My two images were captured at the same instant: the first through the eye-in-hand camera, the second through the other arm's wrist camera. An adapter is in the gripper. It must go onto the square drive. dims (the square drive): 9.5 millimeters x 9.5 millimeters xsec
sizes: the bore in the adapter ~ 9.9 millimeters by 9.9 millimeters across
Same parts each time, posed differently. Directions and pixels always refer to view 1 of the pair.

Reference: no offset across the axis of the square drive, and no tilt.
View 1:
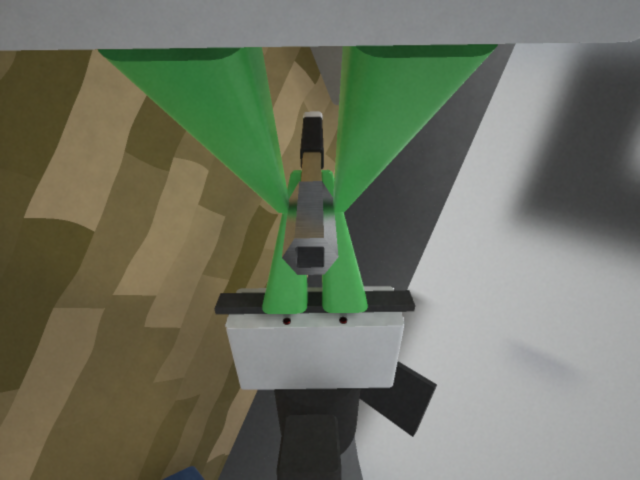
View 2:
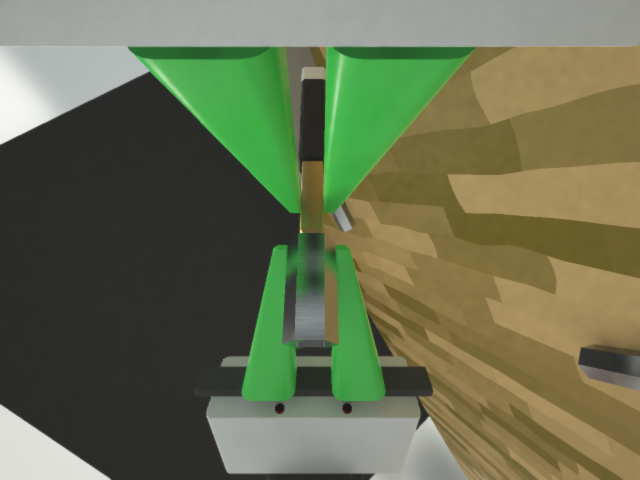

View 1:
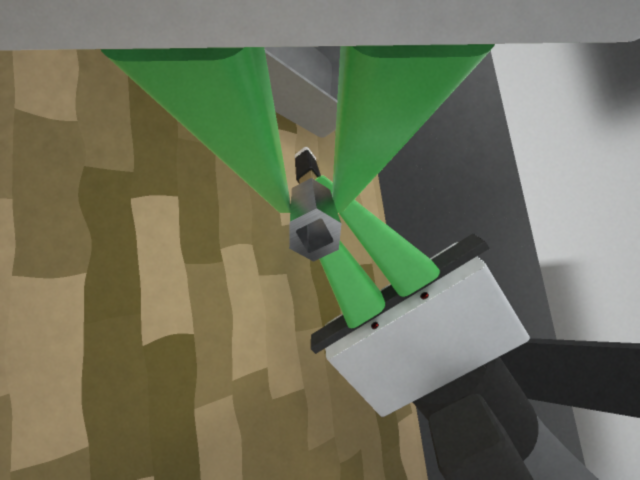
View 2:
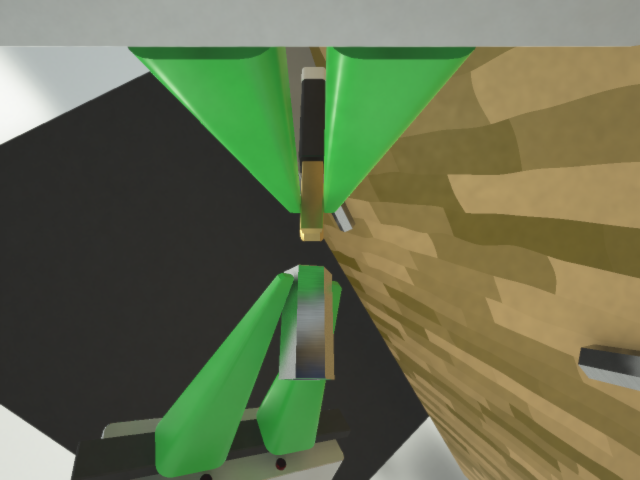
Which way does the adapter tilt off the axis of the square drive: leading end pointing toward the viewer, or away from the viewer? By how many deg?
away, 1°
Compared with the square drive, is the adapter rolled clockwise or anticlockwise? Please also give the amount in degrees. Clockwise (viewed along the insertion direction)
clockwise, 10°
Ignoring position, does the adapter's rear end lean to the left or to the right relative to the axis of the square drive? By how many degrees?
left, 1°
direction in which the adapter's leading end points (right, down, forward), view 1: [-0.07, -0.43, 0.90]

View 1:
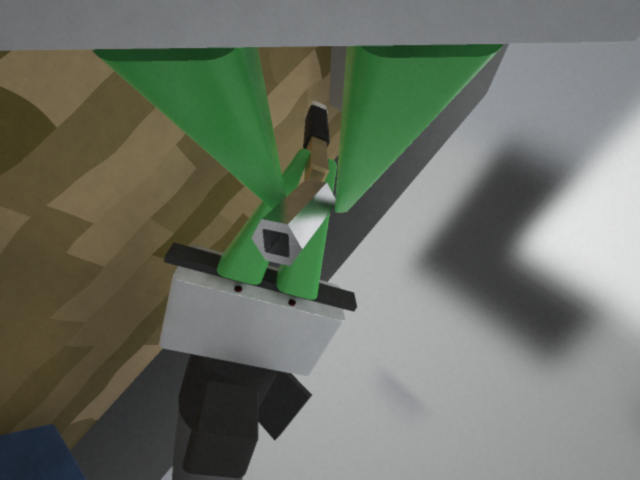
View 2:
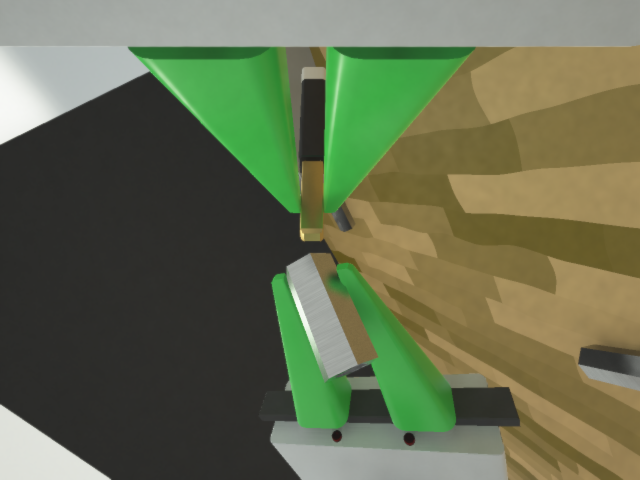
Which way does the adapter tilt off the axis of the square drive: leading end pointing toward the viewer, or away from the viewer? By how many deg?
away, 7°
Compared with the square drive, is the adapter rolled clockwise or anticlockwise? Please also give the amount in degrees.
anticlockwise, 23°
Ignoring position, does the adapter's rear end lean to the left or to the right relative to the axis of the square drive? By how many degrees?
left, 21°
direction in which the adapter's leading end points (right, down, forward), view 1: [0.34, -0.50, 0.80]
